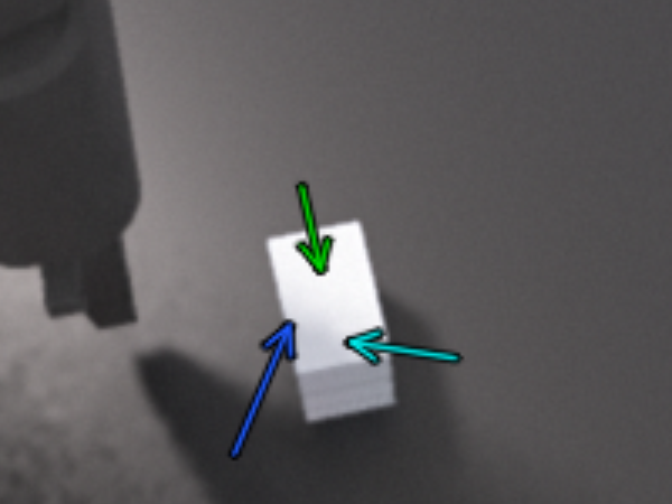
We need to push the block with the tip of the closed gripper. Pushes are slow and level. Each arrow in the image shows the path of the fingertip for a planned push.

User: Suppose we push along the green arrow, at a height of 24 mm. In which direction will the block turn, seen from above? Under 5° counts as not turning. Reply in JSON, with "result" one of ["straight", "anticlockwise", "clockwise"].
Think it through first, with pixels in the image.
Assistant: The push goes from (301, 186) to (320, 269).
In the image, it goes mostly down.
The center of mass is at (332, 323). Projected to the push's height, it's at (329, 305).
The push's line passes through the center of mass.
Pushing down, through the center of mass, slides it with almost no turn.
Answer: {"result": "straight"}
